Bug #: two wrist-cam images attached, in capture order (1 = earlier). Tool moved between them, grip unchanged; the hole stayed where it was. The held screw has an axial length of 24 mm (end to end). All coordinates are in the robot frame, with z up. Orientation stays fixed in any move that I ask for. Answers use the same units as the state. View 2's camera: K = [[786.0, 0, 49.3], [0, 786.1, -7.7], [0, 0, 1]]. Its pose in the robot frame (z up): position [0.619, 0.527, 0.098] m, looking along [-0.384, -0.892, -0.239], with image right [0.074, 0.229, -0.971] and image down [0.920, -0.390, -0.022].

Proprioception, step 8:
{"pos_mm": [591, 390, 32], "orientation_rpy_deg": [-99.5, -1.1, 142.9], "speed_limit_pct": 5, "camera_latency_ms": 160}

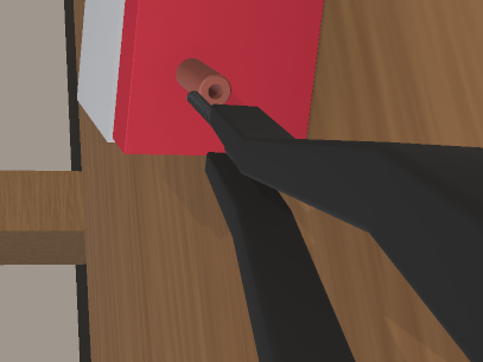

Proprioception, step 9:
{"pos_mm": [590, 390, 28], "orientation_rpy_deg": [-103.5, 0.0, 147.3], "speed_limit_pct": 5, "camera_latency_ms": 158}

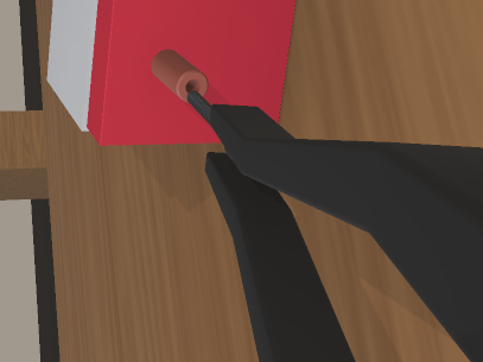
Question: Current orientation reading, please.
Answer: [-103.5, 0.0, 147.3]
